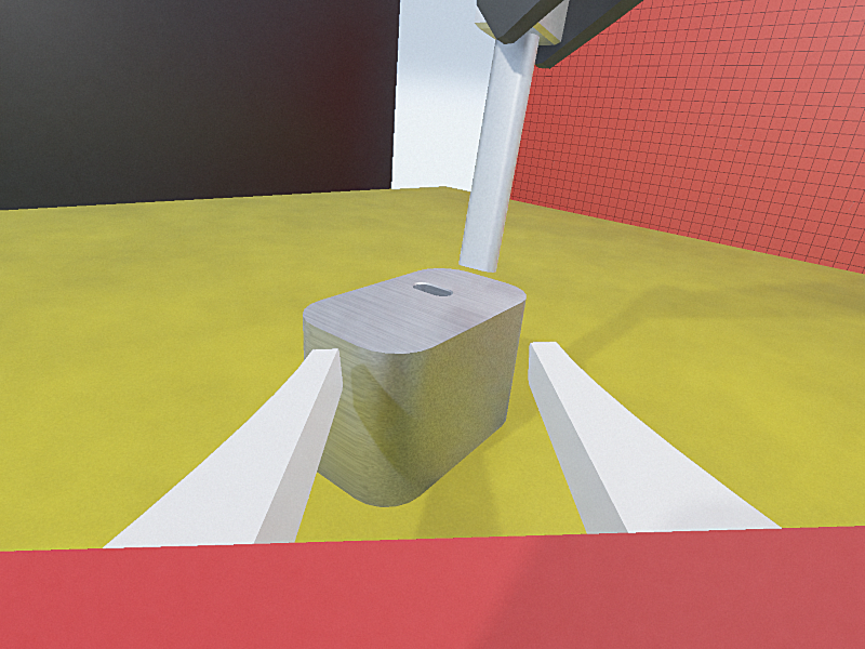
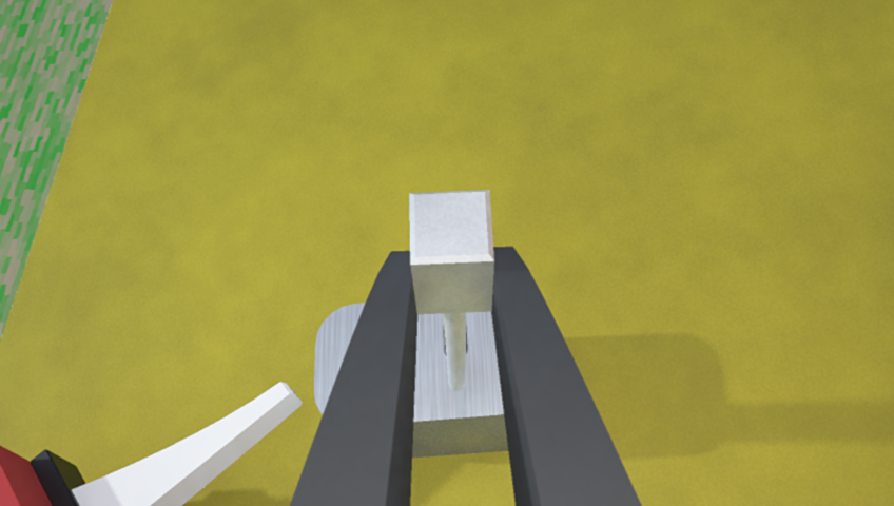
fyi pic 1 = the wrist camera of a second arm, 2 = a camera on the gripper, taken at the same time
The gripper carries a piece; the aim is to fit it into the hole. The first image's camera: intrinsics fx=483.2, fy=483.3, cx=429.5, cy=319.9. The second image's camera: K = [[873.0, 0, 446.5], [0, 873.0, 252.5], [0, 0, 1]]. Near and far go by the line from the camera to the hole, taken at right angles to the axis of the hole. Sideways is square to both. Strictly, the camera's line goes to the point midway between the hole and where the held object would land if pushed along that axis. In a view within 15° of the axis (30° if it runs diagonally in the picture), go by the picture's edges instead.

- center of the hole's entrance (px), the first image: (432, 289)
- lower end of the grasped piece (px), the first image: (477, 267)
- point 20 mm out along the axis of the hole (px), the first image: (437, 221)
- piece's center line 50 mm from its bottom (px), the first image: (512, 67)
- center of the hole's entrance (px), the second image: (455, 337)
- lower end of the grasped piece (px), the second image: (457, 371)
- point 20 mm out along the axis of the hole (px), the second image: (444, 312)
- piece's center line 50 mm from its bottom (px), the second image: (453, 294)
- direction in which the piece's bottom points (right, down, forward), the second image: [0.02, 0.46, 0.89]
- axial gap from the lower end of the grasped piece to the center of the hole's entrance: 9.6 mm
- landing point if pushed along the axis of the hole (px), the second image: (462, 382)
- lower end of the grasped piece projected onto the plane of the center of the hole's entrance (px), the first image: (473, 300)

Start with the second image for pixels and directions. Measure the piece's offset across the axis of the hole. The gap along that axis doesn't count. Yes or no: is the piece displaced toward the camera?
Yes

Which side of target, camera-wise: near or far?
Near.

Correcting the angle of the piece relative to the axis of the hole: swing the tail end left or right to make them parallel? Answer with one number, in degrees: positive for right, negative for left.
-8

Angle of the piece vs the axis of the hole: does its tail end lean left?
no
